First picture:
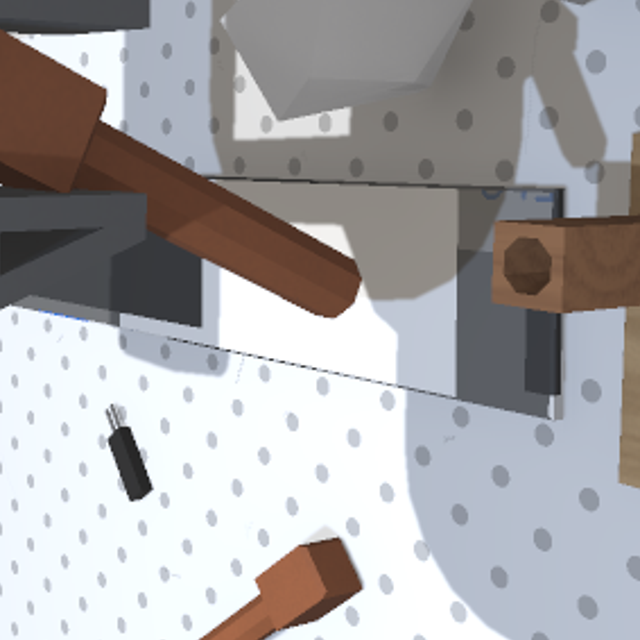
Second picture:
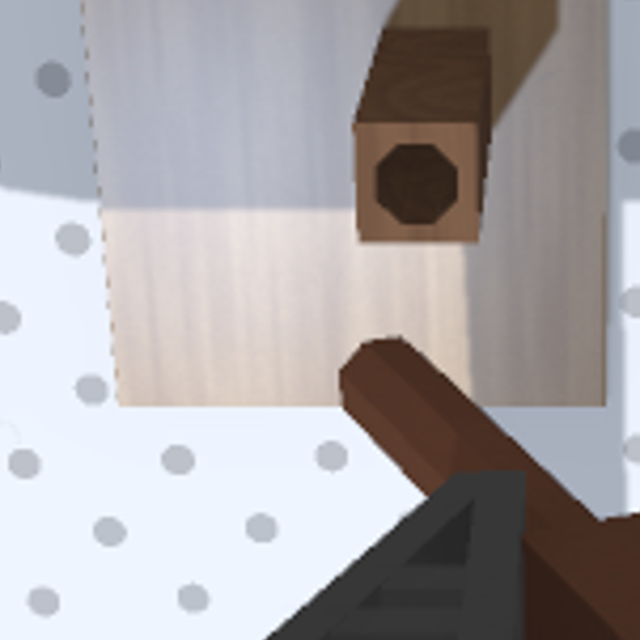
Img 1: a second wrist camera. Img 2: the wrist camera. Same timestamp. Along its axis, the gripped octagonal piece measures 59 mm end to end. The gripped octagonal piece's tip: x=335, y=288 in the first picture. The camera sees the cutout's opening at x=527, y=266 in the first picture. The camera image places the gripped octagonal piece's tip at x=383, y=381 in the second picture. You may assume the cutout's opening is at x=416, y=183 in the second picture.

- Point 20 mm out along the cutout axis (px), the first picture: x=422, y=273
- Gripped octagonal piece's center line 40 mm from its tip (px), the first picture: x=69, y=147
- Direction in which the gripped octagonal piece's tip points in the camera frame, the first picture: [0.77, 0.39, 0.51]
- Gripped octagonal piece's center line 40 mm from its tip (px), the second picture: x=587, y=586
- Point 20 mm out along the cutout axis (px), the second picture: x=401, y=253
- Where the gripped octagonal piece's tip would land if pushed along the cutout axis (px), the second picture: x=414, y=228
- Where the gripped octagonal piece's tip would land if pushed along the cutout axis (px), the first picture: x=554, y=271

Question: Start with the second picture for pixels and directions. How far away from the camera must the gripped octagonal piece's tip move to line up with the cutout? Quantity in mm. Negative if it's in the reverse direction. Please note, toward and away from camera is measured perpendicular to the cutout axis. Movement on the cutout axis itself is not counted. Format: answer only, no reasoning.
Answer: -4

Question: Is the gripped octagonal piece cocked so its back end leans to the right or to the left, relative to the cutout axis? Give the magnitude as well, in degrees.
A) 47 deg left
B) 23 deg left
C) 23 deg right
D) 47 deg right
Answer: C

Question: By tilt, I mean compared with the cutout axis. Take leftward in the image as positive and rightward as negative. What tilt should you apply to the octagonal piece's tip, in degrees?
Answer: -23°
